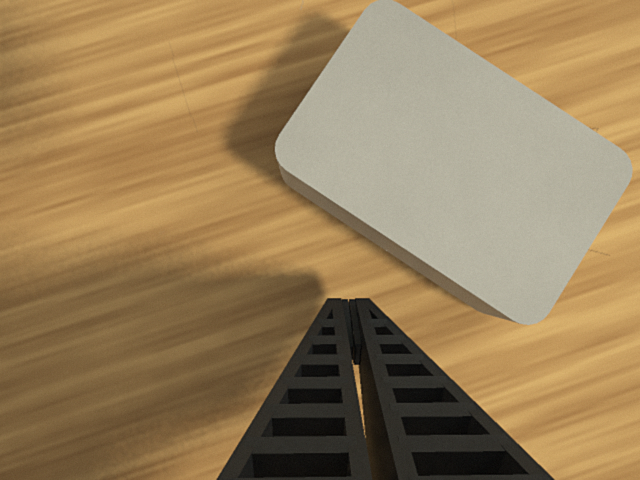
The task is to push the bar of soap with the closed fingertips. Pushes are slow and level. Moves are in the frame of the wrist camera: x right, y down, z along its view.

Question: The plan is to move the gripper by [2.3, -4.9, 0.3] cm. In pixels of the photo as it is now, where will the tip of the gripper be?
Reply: [433, 118]

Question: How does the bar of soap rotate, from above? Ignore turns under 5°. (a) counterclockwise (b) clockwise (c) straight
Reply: b

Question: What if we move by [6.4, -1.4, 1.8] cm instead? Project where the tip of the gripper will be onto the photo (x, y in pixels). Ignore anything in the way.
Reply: [559, 250]

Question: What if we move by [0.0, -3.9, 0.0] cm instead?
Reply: [347, 154]

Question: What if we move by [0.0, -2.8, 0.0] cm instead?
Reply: [347, 196]

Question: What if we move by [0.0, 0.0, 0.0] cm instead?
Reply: [346, 307]
